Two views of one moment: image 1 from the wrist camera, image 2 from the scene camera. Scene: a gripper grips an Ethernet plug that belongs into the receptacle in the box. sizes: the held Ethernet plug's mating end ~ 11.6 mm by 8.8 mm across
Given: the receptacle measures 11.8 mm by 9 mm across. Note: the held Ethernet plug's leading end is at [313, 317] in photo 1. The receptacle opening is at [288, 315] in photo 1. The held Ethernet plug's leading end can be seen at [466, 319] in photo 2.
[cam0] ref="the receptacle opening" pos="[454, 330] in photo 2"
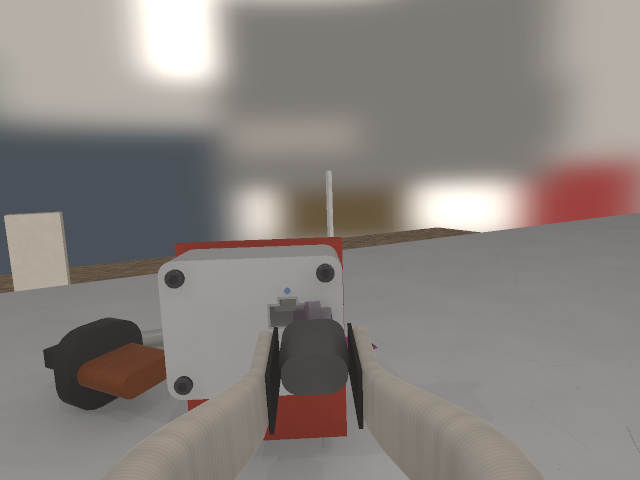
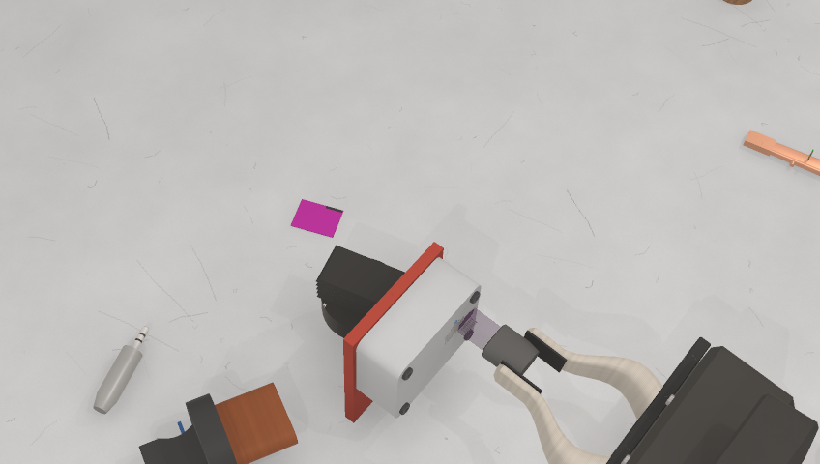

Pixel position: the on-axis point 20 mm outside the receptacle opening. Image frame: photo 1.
[284, 340]
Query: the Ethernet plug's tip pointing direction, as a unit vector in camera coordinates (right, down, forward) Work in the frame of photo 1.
[-0.04, -0.18, 0.98]
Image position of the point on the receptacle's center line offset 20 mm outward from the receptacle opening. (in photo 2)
[490, 356]
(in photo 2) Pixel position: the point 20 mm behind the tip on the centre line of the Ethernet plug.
[502, 346]
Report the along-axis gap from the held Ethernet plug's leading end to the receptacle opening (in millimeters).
0.6
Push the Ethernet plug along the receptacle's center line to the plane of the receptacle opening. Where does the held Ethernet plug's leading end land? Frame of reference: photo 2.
[464, 318]
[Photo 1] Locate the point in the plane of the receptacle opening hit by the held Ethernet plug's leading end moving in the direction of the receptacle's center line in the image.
[313, 316]
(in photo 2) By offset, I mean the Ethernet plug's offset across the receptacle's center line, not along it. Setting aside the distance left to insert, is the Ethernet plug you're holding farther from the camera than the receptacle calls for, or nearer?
Farther
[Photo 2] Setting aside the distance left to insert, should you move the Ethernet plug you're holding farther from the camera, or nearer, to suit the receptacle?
Nearer
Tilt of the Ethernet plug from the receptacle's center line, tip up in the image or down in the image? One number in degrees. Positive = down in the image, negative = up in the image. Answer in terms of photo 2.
-1
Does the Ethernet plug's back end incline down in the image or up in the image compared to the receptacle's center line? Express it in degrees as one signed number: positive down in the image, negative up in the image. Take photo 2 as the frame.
1
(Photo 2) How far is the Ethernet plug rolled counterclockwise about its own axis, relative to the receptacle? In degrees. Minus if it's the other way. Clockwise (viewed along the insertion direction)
1
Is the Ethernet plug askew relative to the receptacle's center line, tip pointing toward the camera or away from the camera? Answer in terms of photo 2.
Toward
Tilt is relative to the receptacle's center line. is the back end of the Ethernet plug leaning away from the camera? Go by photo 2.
yes
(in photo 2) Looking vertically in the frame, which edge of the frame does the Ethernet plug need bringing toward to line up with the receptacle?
The bottom edge
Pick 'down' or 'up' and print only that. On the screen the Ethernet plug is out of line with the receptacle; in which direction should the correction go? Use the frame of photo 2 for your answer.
down
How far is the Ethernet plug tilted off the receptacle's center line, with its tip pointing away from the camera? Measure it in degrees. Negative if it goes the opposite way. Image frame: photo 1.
-3
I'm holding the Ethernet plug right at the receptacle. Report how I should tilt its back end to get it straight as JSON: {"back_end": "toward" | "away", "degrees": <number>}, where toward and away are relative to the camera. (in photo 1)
{"back_end": "toward", "degrees": 3}
